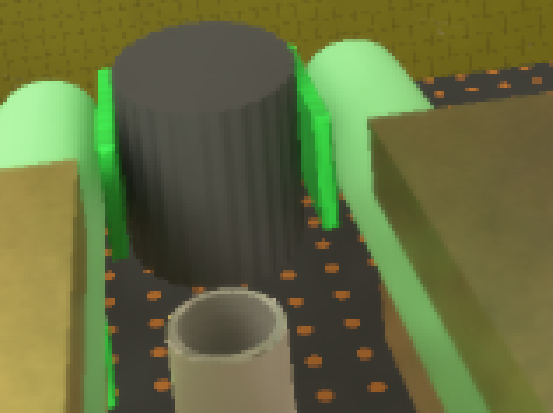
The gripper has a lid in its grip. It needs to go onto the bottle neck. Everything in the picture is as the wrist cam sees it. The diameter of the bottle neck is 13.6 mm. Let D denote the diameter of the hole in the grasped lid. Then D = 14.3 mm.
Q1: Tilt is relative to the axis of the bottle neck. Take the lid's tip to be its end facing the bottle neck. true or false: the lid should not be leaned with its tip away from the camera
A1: true
